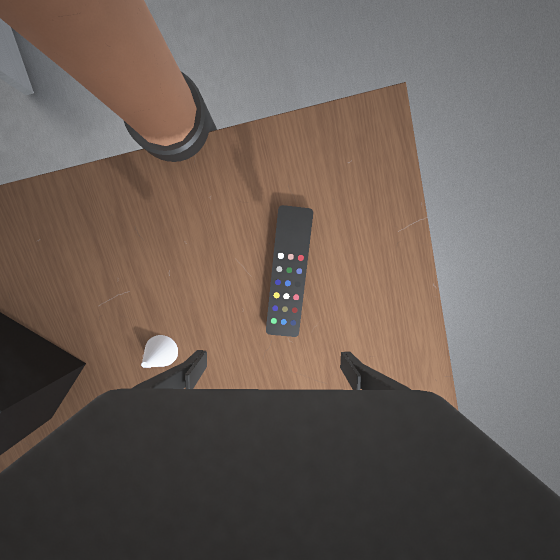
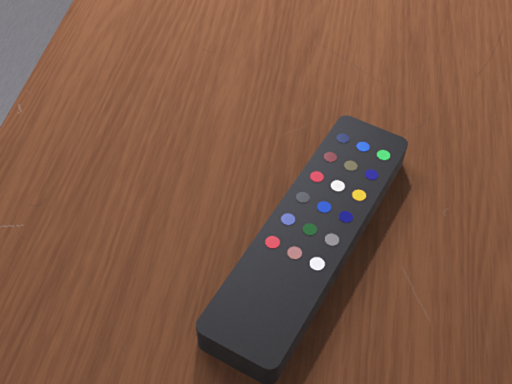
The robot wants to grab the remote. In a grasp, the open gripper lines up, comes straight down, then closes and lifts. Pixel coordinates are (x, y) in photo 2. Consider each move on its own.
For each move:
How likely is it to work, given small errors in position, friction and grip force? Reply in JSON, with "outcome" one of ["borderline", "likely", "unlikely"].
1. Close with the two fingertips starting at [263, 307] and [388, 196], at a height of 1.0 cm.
{"outcome": "unlikely"}
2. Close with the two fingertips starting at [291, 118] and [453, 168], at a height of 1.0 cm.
{"outcome": "likely"}
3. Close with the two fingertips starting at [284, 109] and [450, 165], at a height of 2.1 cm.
{"outcome": "unlikely"}
